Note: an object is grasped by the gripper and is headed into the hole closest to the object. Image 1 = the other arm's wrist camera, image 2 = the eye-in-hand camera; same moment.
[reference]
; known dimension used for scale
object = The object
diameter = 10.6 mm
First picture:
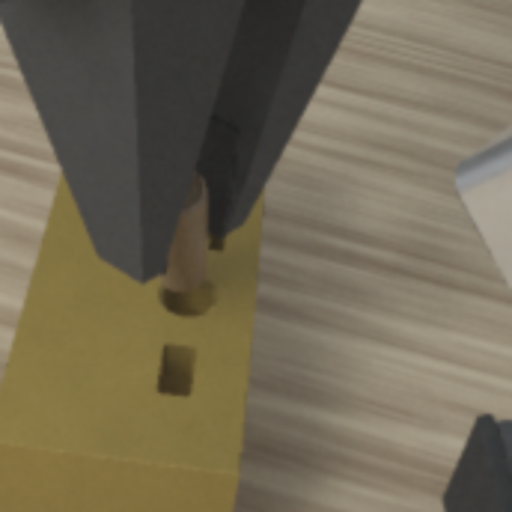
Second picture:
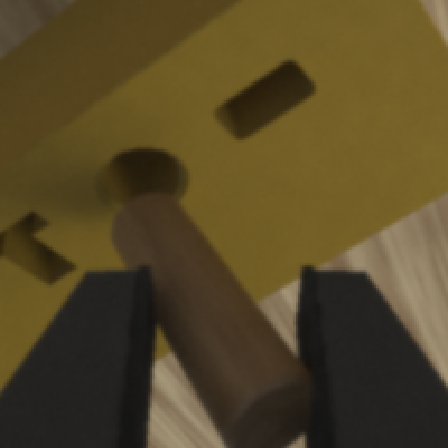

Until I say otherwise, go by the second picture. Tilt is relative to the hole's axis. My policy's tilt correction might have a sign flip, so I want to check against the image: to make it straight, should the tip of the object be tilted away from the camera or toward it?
The tip should be tilted toward the camera.
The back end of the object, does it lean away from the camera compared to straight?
No
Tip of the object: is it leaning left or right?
Left.
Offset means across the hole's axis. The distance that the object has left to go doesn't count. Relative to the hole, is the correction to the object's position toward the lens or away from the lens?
Toward the lens
